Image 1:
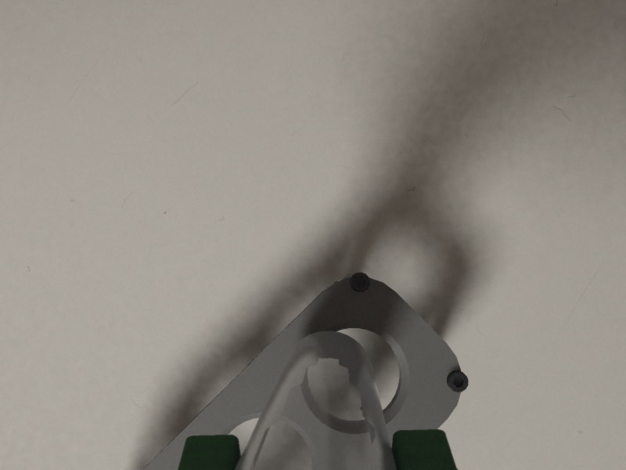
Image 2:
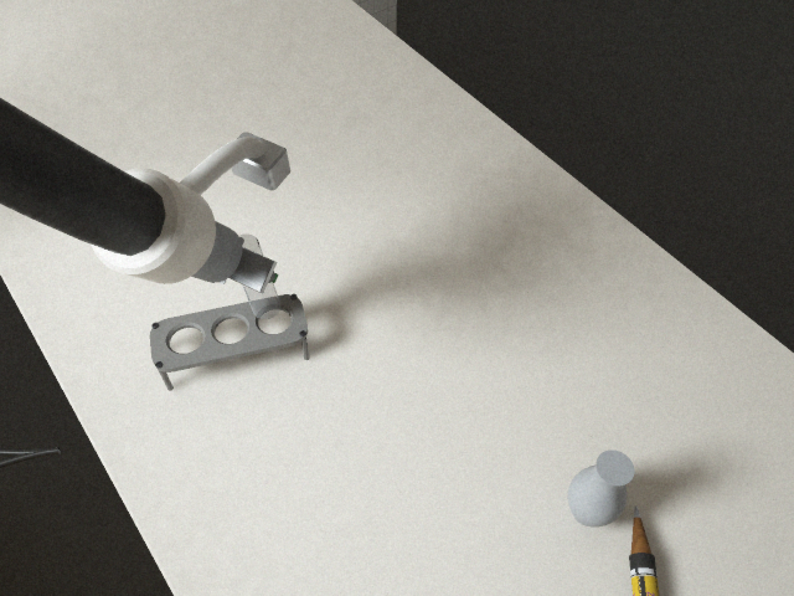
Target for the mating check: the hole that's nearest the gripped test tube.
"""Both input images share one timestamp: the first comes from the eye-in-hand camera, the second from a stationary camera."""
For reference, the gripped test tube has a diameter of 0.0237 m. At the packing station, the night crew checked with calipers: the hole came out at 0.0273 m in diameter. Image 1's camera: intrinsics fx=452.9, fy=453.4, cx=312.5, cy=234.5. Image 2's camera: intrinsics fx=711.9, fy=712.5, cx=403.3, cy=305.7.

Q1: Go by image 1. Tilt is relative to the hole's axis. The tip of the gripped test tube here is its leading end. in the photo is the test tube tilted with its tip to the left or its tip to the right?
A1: right

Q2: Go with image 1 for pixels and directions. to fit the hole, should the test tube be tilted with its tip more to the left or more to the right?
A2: left

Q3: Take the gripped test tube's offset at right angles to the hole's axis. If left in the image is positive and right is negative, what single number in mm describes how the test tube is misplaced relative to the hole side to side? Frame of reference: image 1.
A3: +7.6 mm

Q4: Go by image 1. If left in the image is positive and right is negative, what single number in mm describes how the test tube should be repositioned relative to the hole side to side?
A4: -7.6 mm

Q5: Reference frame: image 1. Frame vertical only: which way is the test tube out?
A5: Toward the top

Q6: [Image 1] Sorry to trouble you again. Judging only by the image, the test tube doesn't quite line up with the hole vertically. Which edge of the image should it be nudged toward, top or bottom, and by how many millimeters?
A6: Bottom, 2.6 mm

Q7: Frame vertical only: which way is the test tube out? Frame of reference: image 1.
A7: Toward the top

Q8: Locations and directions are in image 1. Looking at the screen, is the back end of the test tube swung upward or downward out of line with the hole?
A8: downward

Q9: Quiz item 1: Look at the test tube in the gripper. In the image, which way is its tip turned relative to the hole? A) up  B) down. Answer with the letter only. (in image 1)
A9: A
